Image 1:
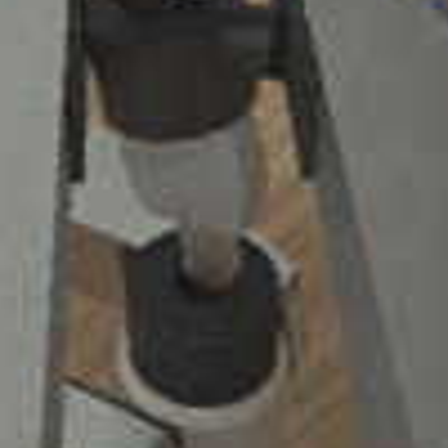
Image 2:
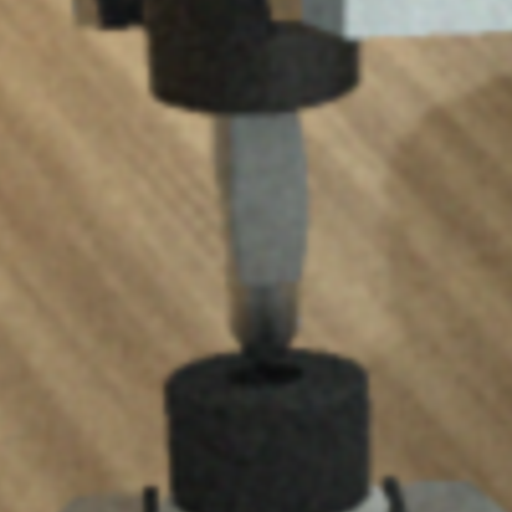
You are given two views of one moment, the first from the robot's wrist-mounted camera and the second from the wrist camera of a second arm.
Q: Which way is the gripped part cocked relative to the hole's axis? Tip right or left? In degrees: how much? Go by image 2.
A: 0 deg

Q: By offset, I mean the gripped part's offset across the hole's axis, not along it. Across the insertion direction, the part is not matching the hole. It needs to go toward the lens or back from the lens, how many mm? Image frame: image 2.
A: Toward the lens, 2.4 mm.

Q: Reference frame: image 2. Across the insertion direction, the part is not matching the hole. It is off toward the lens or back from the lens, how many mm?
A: Back from the lens, 2.4 mm.

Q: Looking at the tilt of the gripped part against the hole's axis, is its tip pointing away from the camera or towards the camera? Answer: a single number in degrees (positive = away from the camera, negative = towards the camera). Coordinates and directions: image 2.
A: +11

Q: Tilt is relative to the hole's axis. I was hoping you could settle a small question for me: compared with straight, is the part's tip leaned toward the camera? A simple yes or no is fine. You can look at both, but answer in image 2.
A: No
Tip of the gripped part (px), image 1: (217, 281)
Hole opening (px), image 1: (202, 279)
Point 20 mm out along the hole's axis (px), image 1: (201, 157)
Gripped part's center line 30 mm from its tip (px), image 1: (175, 76)
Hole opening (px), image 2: (265, 375)
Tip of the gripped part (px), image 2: (265, 354)
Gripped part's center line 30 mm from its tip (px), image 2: (253, 52)
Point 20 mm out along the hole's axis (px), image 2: (256, 168)
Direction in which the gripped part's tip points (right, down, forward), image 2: [0.06, 0.89, 0.46]
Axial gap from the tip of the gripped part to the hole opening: 1.3 mm
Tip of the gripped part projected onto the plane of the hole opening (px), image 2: (266, 367)
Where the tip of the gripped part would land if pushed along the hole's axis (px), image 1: (217, 289)

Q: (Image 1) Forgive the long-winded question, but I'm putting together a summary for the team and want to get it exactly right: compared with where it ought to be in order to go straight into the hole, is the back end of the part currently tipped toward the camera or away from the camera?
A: Away

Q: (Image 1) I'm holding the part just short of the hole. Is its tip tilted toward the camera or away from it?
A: Toward the camera.

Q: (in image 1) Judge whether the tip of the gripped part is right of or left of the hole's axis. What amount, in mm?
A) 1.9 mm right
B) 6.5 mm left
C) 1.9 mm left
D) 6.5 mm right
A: A

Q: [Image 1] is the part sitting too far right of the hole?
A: yes
